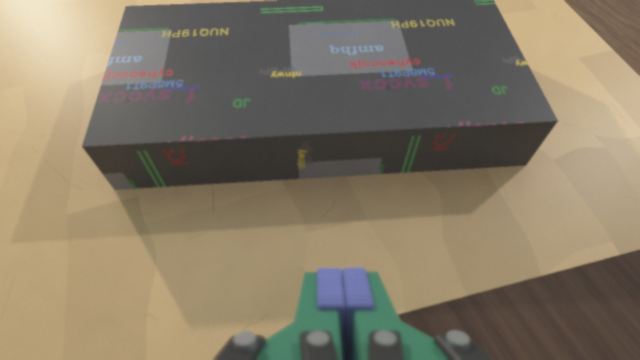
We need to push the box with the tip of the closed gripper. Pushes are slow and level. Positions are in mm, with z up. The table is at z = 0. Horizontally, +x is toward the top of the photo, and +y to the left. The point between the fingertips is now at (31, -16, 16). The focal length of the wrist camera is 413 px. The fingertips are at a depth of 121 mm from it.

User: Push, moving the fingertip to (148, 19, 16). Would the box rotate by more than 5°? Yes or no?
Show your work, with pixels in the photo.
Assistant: The push goes from (340, 303) to (255, 45).
In the photo, it goes mostly up.
The center of mass is at (318, 82). Projected to the push's height, it's at (318, 77).
The push's line passes left of the center of mass.
Pushing up, left of the center of mass, turns it clockwise.
Answer: Yes

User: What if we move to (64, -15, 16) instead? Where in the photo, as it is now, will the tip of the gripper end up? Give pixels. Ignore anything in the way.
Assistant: (335, 206)

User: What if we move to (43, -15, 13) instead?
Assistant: (334, 269)

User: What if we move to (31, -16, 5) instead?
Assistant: (339, 314)
